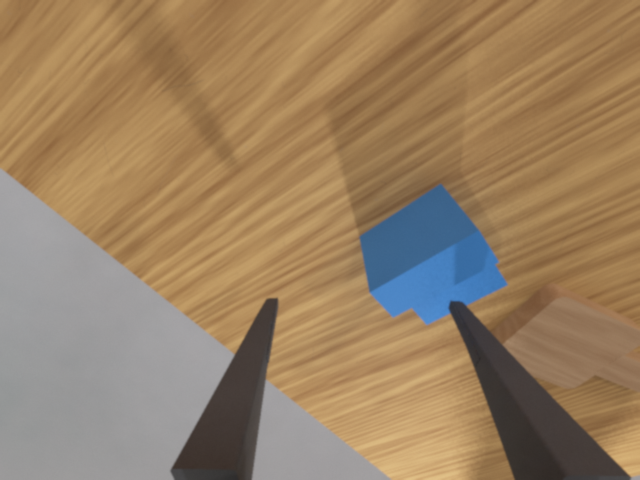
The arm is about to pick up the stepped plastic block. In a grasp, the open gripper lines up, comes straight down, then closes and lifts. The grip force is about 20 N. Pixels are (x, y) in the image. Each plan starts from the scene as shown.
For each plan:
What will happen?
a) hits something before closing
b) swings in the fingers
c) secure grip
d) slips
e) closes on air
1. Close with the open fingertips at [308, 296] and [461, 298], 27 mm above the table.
e
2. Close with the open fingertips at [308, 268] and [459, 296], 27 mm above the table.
d
